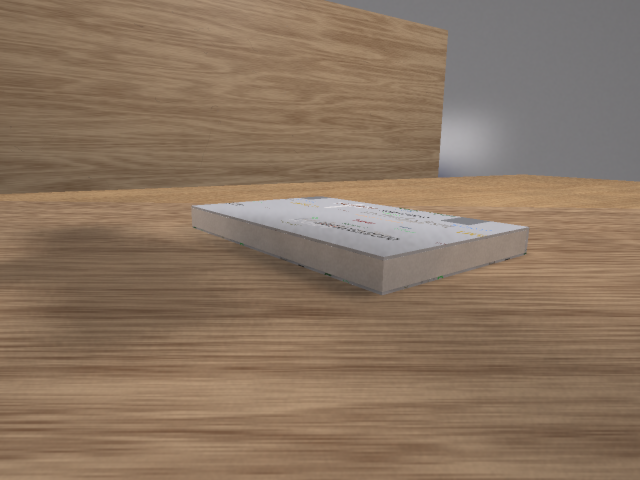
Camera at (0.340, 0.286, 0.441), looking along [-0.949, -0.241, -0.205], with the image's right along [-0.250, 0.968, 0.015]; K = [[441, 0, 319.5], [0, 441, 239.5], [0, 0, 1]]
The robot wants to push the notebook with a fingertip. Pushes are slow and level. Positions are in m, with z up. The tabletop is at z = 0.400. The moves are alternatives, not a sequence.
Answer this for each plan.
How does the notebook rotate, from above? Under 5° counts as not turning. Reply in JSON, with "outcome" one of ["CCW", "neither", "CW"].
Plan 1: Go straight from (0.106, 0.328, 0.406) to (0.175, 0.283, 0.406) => {"outcome": "CW"}
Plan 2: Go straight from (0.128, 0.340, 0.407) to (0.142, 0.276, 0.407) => {"outcome": "CW"}
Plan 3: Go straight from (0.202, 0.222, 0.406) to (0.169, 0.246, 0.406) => {"outcome": "CCW"}
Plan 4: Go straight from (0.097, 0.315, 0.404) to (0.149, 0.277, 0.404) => {"outcome": "CW"}
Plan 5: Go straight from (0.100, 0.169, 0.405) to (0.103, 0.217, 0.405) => {"outcome": "CW"}
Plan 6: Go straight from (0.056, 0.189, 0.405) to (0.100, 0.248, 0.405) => {"outcome": "CW"}
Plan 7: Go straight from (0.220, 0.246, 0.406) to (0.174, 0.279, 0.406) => {"outcome": "CCW"}
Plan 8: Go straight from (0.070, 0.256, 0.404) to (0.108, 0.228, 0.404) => {"outcome": "CCW"}
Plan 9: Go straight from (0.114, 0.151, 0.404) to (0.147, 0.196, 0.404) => {"outcome": "CCW"}
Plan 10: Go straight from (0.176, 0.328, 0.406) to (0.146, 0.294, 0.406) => {"outcome": "CCW"}
